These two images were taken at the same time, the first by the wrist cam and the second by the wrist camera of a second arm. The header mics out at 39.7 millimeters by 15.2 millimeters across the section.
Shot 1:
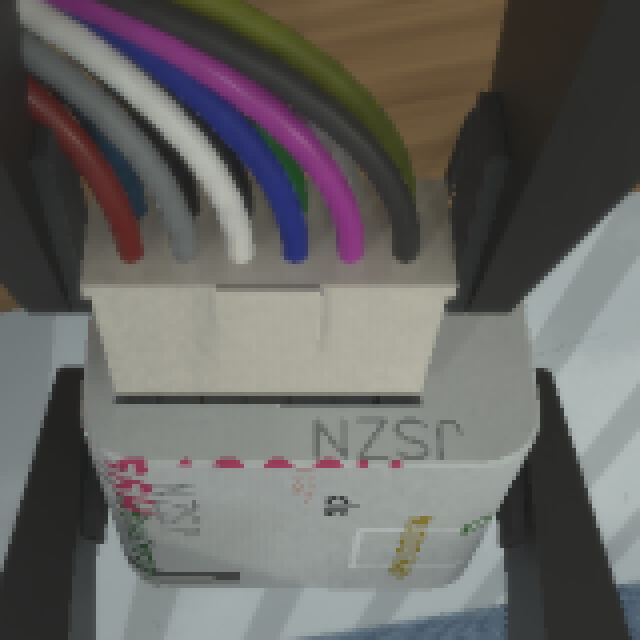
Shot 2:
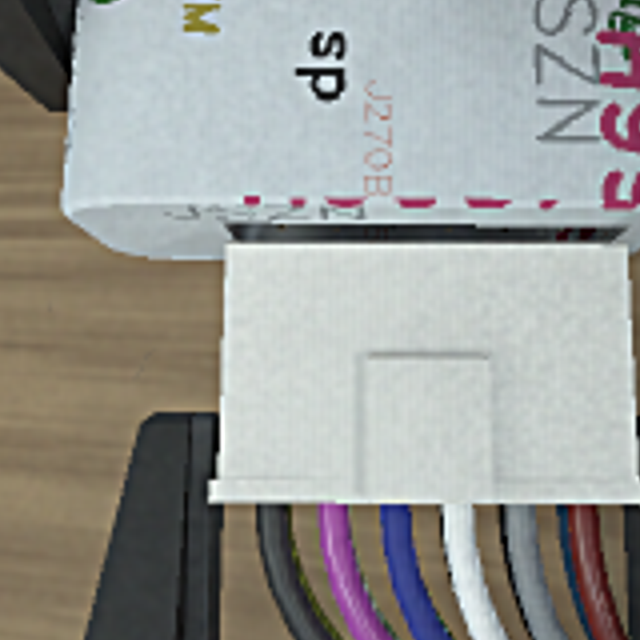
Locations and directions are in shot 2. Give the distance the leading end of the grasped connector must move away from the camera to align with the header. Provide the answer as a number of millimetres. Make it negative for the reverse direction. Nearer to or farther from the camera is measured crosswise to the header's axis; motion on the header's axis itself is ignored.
-0.2
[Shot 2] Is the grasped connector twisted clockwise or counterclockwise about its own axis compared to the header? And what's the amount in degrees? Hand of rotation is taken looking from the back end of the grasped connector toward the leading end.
0°
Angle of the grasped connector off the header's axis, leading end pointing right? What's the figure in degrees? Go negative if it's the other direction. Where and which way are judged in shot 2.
0
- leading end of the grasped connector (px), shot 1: (267,347)
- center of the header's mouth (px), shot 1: (267,354)
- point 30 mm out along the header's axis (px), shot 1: (269,210)
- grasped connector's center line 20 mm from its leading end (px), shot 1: (268,255)
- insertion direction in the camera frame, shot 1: [0.02, 0.48, 0.88]
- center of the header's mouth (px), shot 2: (422,238)
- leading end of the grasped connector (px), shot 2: (422,253)
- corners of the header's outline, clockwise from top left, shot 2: (222,222), (631,226), (597,253), (241,249)
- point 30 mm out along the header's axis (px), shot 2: (423,539)
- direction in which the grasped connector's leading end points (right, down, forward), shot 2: [0.01, -0.98, 0.22]
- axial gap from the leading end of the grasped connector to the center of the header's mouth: 1.5 mm
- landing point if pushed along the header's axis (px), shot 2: (422,239)
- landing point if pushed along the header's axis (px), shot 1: (267,353)
